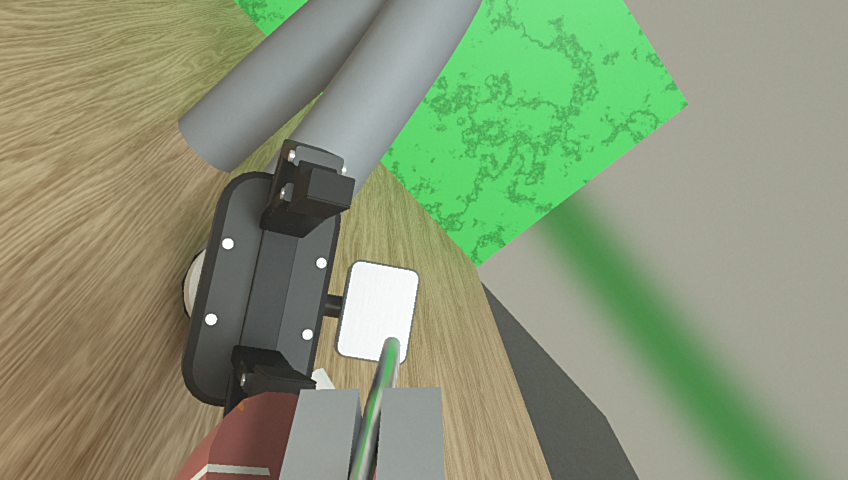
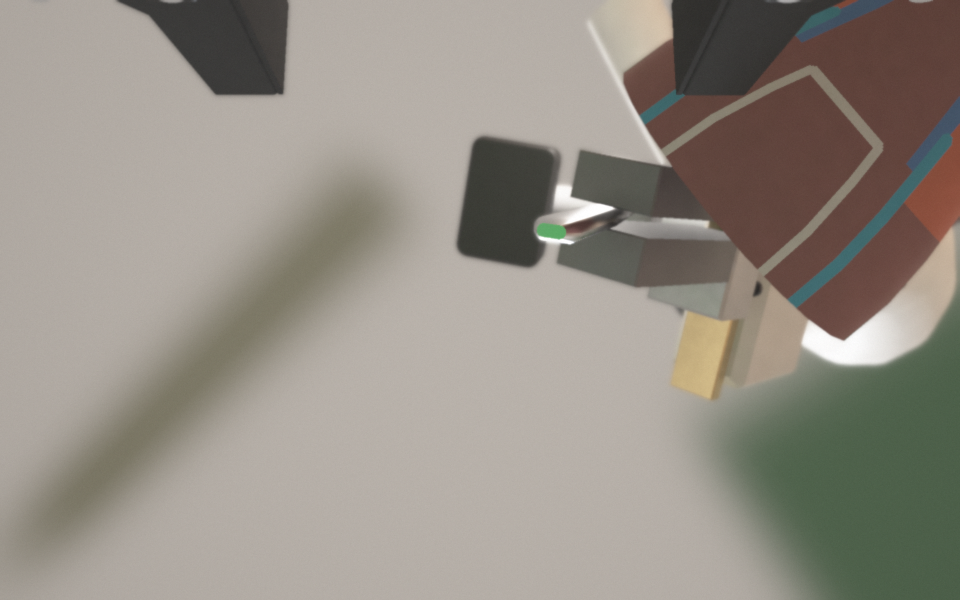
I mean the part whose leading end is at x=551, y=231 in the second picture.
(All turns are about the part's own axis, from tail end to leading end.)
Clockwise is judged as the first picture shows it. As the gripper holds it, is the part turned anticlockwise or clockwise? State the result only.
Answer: clockwise

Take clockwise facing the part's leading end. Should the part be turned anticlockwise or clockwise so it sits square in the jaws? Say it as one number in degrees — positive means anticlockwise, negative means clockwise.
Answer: -5

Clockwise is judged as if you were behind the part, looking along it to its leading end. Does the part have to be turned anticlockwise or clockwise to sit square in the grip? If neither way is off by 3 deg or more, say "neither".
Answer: anticlockwise

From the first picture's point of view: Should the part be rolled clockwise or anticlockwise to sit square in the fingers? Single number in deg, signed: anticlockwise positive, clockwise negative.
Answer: 5
